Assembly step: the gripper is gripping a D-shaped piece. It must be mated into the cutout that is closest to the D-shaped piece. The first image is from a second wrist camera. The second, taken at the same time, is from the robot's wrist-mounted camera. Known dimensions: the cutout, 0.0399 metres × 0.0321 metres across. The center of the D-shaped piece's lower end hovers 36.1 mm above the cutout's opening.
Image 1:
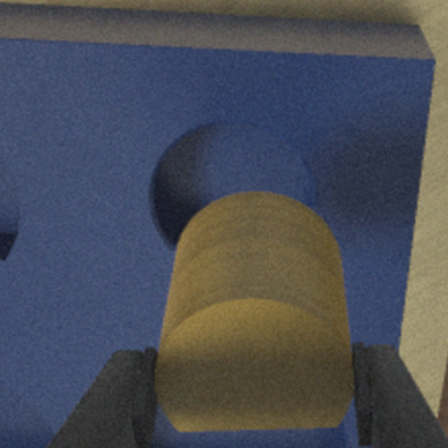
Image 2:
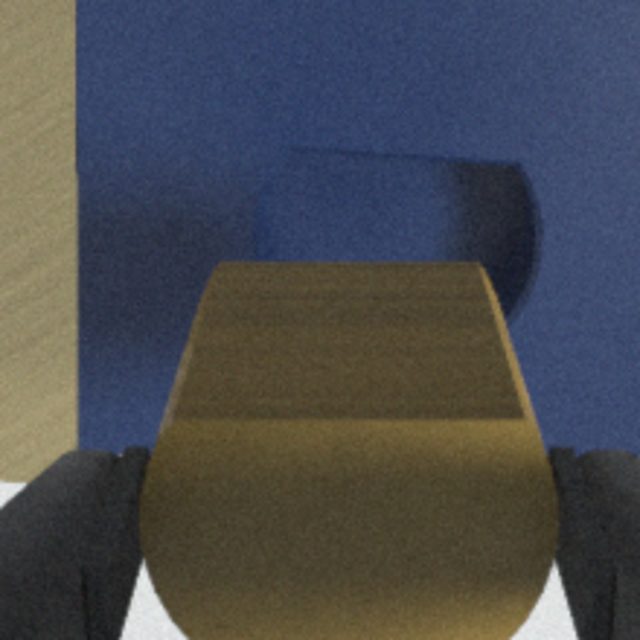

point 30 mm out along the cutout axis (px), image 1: [232, 262]
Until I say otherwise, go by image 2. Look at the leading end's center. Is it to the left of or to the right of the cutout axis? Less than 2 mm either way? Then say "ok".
left
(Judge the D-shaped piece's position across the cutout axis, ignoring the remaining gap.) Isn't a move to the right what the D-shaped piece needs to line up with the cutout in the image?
Yes
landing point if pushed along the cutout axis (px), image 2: [355, 250]
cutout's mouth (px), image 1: [234, 204]
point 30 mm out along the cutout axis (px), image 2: [399, 318]
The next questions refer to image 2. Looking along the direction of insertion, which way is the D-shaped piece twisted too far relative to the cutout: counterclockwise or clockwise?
counterclockwise
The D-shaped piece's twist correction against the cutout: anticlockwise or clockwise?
The twist correction is clockwise.
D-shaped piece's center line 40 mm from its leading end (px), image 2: [349, 514]
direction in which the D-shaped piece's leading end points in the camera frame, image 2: [0.00, -0.31, 0.95]
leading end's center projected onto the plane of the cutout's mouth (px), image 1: [258, 199]
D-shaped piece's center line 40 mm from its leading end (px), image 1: [255, 376]
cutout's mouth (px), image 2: [396, 243]
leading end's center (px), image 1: [259, 270]
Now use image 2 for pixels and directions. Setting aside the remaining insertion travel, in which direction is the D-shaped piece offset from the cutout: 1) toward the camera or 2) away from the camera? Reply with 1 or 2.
2
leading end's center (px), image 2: [349, 345]
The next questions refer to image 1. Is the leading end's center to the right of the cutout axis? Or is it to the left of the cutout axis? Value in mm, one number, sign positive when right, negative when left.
6
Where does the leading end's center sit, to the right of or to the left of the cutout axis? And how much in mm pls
right, 6 mm
